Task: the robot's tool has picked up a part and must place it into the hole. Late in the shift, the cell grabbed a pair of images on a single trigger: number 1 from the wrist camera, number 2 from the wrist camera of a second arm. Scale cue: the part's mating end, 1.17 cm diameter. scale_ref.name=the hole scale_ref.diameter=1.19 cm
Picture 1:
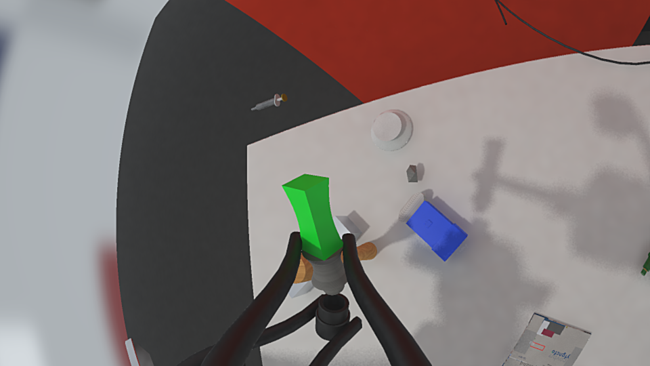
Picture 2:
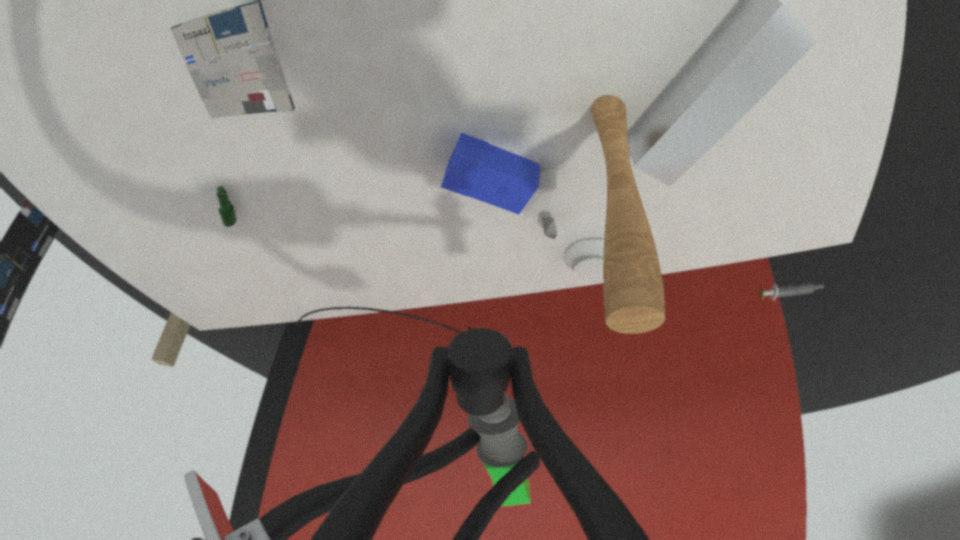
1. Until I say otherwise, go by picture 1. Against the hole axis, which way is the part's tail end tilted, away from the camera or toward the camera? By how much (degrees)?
1° toward

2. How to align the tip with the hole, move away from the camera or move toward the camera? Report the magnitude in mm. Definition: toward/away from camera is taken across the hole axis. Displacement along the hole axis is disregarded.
6 mm toward

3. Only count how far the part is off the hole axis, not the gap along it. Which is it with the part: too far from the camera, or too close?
Too far from the camera, 6 mm.

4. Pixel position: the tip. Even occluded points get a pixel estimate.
(333, 287)

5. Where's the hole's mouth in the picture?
(334, 302)

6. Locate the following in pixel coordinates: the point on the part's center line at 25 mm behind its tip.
(323, 251)

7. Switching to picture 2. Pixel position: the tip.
(491, 399)

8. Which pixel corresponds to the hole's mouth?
(479, 397)

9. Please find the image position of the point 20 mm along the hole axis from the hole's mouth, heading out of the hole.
(479, 429)

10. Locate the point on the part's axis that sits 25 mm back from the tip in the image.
(501, 444)

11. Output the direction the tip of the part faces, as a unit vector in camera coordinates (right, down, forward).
[-0.17, -0.91, -0.38]

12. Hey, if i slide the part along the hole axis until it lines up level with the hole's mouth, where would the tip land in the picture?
(491, 389)

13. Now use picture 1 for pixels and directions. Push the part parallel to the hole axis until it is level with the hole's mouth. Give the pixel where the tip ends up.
(333, 294)
